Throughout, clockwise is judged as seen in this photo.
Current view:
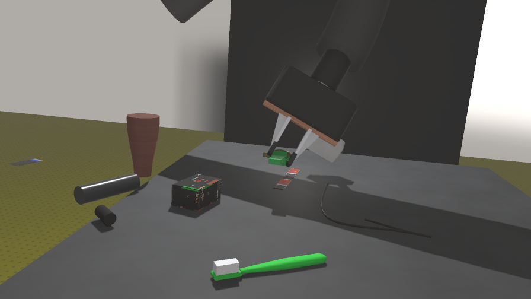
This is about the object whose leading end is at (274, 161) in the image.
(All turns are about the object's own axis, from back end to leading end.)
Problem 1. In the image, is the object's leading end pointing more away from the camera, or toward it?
toward
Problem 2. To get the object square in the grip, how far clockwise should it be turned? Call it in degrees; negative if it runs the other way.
+25
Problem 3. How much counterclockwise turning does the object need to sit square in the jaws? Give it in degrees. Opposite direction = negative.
-25
